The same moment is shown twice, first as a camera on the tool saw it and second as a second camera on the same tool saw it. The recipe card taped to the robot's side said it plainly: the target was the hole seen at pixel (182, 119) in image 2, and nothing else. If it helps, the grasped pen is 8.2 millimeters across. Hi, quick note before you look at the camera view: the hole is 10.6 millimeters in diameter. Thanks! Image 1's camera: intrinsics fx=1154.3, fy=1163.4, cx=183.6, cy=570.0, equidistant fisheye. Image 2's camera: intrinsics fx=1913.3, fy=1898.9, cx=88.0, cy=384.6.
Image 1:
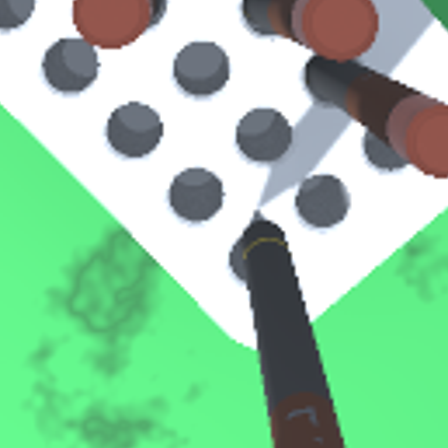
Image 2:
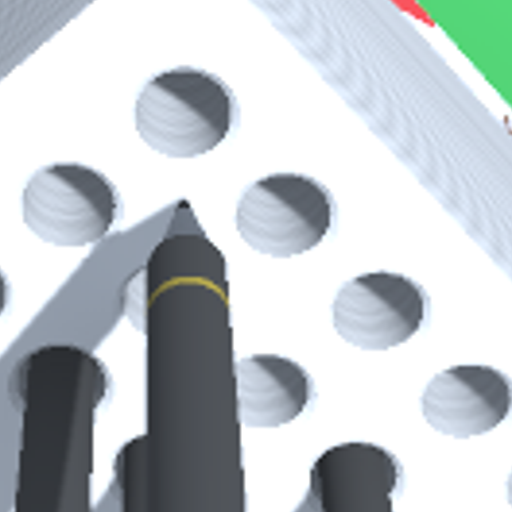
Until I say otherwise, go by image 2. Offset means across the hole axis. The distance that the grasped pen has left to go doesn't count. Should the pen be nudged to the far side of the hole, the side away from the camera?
No
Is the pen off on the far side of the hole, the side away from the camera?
Yes
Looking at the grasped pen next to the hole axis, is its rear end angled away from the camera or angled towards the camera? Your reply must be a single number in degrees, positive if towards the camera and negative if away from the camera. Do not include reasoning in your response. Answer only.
6
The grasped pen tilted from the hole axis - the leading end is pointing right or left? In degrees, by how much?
0 degrees
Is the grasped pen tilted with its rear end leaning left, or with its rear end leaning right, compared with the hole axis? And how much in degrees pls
0 degrees
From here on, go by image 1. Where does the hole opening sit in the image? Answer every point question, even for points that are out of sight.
[257, 259]
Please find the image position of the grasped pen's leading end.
[256, 212]
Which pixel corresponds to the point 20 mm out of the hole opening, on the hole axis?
[264, 286]
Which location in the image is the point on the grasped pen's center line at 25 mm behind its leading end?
[266, 254]
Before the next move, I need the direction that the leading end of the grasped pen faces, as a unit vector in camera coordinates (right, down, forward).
[-0.01, -0.56, 0.83]
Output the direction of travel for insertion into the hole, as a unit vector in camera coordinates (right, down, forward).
[-0.01, -0.48, 0.88]
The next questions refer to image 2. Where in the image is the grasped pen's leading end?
[183, 201]
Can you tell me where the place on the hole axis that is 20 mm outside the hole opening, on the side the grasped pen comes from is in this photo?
[185, 208]
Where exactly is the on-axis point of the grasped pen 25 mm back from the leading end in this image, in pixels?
[187, 300]
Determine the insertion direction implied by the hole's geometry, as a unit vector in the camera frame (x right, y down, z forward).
[0.03, -0.56, 0.83]
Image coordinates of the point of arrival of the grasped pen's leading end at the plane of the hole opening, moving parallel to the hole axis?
[183, 196]
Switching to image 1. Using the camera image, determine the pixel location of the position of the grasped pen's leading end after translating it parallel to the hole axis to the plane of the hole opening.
[256, 211]
